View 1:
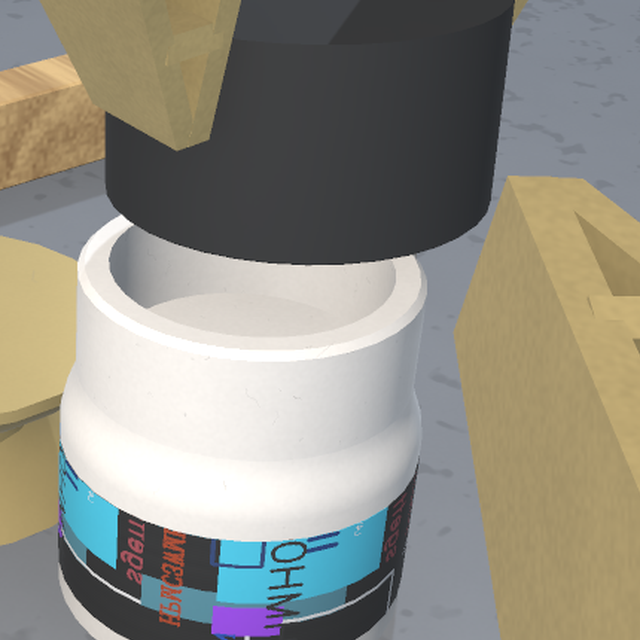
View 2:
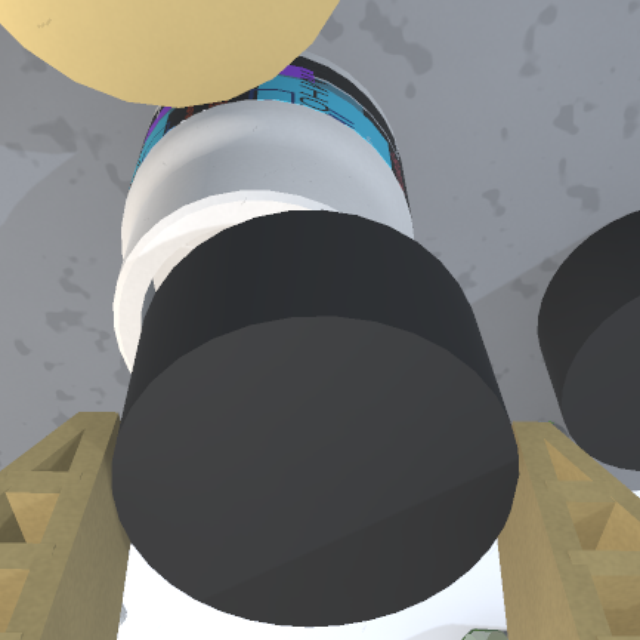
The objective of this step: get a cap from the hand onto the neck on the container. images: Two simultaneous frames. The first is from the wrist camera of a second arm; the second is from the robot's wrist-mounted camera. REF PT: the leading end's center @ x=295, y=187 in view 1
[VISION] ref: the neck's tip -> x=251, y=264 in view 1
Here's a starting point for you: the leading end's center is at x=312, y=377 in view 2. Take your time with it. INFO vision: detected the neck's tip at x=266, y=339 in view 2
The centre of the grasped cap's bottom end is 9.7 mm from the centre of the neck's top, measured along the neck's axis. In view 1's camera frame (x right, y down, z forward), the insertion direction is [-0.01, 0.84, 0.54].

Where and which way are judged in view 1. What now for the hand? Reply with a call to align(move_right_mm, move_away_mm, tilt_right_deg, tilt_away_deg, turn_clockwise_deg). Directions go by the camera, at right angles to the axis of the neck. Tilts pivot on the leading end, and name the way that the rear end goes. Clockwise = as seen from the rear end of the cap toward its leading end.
align(-5.1, -5.4, 2, -3, 0)
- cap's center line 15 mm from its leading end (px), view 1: x=301, y=82
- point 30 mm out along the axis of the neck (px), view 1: x=268, y=59
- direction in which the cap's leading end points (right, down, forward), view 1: [0.01, 0.87, 0.49]
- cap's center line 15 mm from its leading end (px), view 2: x=316, y=436
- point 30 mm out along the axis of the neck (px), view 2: x=259, y=466
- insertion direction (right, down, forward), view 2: [-0.05, -0.74, 0.67]
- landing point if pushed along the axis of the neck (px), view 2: x=312, y=340
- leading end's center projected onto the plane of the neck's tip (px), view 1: x=289, y=249
